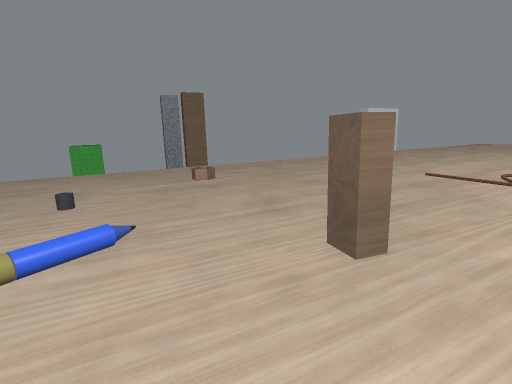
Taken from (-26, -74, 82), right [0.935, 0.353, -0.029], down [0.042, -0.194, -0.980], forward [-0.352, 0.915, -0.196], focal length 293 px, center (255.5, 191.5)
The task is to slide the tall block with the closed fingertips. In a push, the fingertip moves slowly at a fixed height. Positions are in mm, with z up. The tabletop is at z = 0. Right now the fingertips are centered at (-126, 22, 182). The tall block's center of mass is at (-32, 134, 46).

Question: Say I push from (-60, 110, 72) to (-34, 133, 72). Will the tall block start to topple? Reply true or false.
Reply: true
